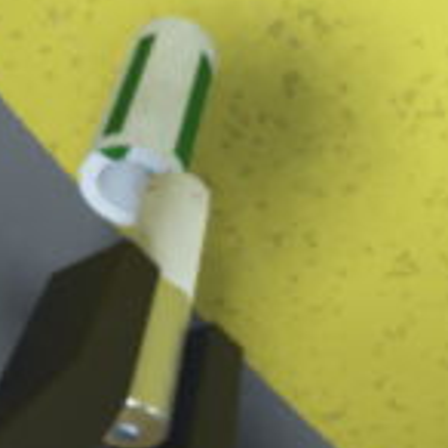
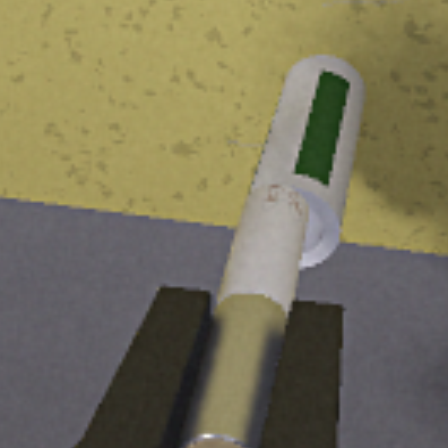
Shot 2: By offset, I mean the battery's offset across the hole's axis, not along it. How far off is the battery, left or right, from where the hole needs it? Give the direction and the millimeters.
3 mm left

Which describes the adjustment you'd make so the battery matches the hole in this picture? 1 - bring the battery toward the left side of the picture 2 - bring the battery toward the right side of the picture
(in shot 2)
2

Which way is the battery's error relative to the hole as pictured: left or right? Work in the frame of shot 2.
Left

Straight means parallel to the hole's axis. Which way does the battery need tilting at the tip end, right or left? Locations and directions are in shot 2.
Right

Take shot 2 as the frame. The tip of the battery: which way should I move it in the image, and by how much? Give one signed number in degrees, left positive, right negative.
-2°

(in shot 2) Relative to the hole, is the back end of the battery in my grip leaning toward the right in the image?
Yes

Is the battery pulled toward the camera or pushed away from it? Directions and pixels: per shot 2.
pulled

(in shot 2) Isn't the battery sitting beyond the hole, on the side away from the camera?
No
